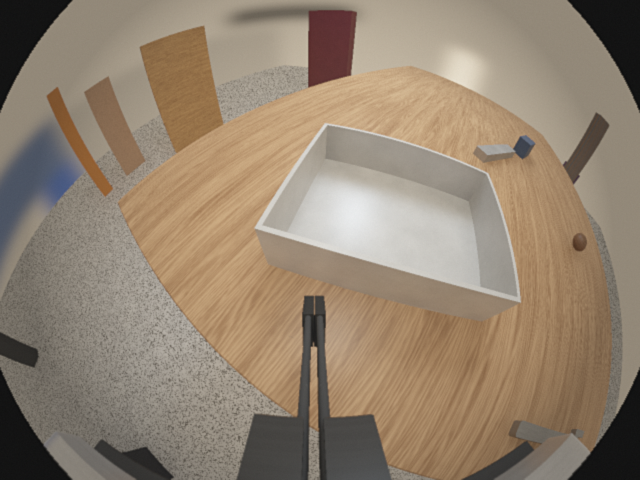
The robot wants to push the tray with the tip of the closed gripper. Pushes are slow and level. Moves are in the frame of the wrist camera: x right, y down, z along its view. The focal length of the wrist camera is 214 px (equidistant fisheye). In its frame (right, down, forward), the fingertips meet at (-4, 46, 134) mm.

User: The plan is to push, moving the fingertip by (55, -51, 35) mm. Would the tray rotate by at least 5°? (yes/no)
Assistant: no
